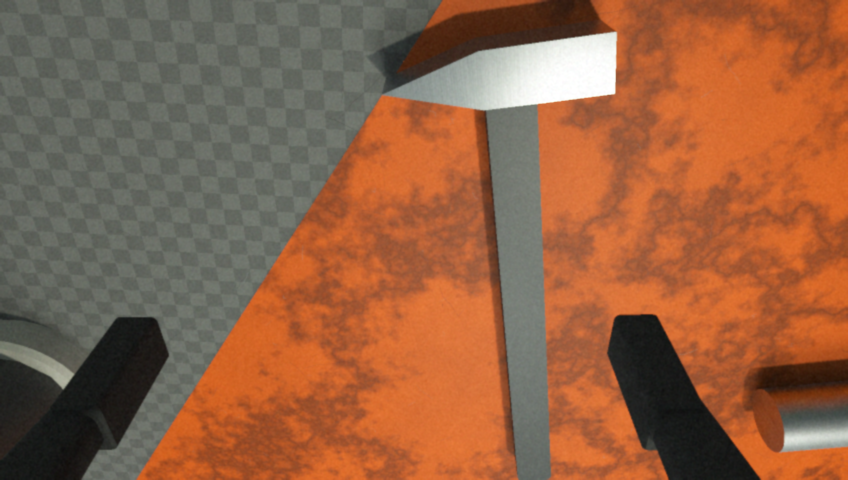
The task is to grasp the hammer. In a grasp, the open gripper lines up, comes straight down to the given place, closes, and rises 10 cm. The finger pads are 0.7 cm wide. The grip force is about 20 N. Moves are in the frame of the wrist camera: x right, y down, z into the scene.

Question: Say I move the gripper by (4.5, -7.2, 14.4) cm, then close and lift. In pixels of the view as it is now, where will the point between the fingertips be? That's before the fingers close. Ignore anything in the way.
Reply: (510, 116)

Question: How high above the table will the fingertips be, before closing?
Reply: 0.8 cm

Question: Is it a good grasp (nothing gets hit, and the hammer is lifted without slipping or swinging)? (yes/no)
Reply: yes

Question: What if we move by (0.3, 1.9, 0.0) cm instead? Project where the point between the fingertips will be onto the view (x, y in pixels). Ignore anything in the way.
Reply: (399, 435)

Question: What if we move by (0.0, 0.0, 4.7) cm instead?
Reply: (396, 306)

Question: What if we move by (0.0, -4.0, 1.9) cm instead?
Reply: (390, 139)
